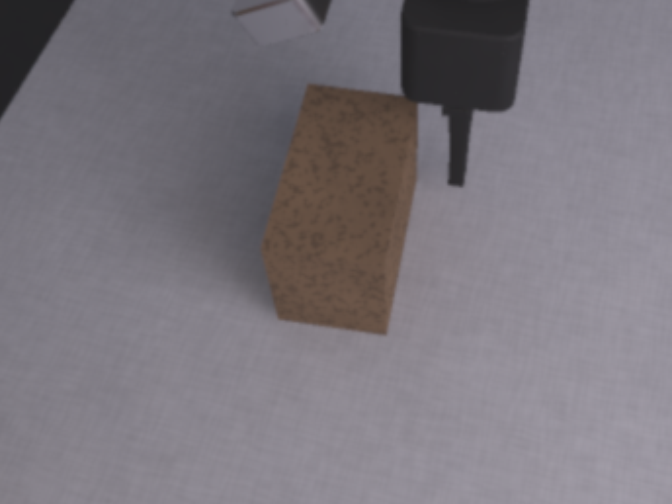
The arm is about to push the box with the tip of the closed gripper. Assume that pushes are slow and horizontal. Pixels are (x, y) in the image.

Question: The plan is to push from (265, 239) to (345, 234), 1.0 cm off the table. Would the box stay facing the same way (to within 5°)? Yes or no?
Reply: Yes
